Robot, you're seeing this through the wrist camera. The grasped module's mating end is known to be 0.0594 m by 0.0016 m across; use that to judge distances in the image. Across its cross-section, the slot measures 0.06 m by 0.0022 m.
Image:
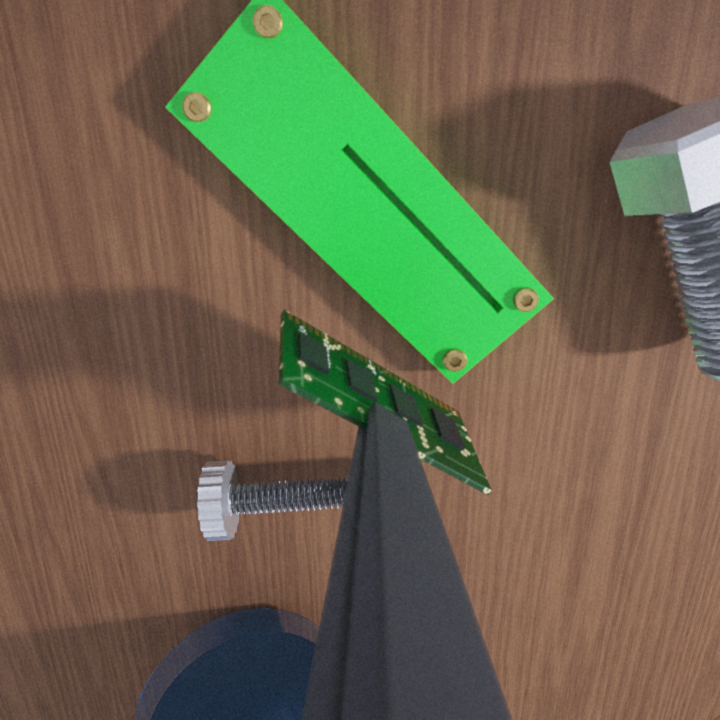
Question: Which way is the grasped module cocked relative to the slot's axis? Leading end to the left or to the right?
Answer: Left
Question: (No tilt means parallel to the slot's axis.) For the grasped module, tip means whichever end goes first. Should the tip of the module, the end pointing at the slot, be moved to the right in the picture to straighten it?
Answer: Yes
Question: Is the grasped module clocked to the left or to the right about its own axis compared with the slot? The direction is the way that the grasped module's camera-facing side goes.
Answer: Left
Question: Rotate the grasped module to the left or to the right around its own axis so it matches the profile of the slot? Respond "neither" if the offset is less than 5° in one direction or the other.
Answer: Right
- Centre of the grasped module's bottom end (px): x=374, y=365
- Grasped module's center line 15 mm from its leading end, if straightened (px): x=376, y=389
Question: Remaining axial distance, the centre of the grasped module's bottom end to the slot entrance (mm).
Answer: Hard to tell from nearly end-on: roughly 0 to 9 mm. A look from the side would help.
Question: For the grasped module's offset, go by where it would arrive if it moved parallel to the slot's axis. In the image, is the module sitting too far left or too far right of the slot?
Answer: Left
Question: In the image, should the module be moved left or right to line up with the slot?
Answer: Right
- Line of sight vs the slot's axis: 13.8°
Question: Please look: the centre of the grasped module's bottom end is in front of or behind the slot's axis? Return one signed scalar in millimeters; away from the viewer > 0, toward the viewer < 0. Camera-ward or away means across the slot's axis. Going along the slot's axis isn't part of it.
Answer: 32
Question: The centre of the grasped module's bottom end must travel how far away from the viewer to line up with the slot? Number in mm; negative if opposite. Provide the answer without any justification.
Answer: -32
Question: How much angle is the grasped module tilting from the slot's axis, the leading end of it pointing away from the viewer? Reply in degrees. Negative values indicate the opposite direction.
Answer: -6.5
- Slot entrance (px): x=426, y=233
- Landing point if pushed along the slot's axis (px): x=374, y=356
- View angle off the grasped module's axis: 30.8°
